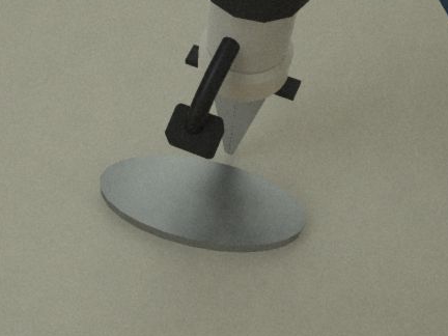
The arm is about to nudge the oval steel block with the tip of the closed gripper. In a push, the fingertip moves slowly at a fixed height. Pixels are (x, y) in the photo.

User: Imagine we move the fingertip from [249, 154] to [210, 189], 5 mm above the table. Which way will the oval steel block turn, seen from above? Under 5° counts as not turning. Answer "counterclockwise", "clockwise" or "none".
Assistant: none
